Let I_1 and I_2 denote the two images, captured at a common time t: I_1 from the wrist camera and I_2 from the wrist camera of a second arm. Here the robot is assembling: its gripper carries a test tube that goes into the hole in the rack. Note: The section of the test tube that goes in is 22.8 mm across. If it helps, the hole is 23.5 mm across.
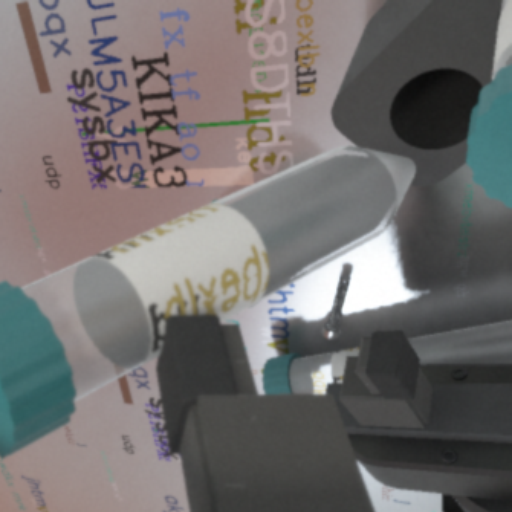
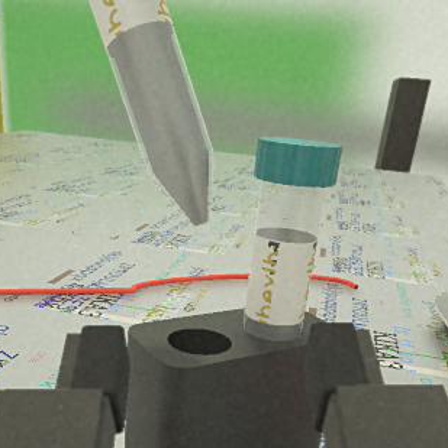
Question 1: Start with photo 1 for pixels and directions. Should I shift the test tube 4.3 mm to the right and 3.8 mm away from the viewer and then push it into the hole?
No. Tilt the test tube's tail end 28 degrees to the right and 7 degrees away from the viewer, pivoting on its tip. Then make that move, and guide it straight in.
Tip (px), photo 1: [404, 168]
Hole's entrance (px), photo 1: [437, 110]
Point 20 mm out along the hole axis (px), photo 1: [429, 145]
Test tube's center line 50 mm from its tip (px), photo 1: [261, 239]
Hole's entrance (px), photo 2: [199, 341]
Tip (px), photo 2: [201, 226]
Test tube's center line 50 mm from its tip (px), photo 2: [152, 76]
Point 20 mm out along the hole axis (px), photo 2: [204, 288]
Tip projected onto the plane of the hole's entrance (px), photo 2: [192, 334]
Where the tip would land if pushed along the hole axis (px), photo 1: [422, 96]
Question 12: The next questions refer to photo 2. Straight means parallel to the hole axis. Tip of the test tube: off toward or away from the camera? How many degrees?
Toward, 16°
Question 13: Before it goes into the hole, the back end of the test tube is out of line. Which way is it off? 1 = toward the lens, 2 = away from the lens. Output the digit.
2
